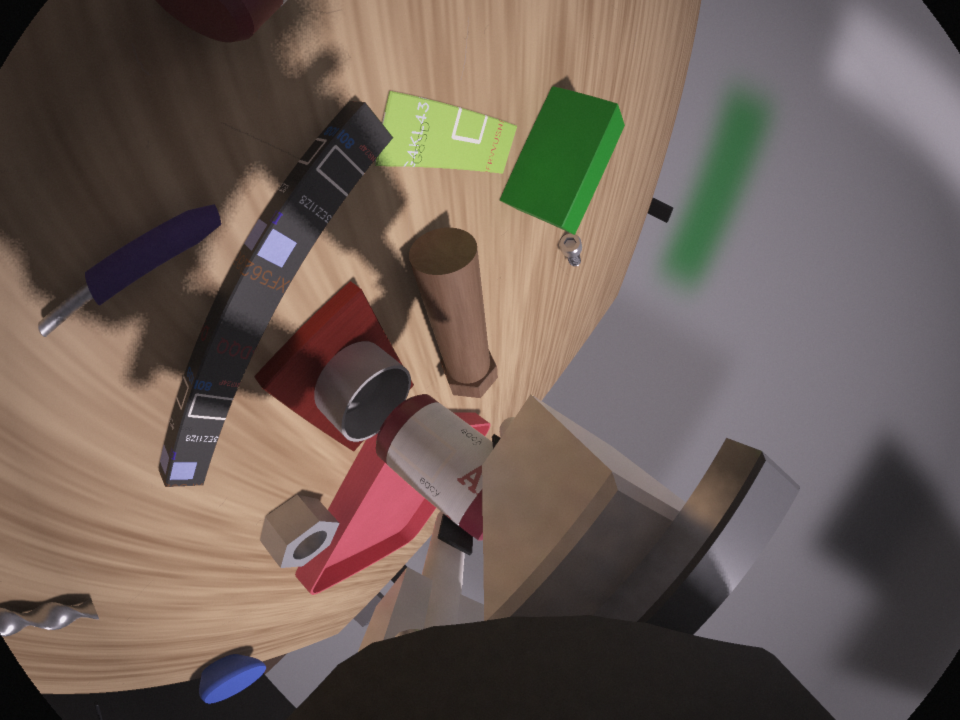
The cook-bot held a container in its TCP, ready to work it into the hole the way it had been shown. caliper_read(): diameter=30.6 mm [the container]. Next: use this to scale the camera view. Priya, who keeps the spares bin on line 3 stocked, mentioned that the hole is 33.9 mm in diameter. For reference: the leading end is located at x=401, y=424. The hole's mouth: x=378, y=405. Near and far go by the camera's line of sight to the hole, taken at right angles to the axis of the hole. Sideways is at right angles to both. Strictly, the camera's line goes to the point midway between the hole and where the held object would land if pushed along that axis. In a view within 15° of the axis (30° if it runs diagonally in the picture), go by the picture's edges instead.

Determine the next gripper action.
It's lined up and straight, so guide it straight in.
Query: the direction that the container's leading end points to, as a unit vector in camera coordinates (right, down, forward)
[-0.79, -0.51, 0.35]
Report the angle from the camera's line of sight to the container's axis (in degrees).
66
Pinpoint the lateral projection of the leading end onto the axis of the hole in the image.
x=400, y=424
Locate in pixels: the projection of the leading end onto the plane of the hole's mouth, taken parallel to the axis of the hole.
x=380, y=405
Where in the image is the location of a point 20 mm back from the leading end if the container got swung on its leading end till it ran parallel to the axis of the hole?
x=441, y=456
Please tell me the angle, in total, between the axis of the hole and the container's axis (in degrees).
0
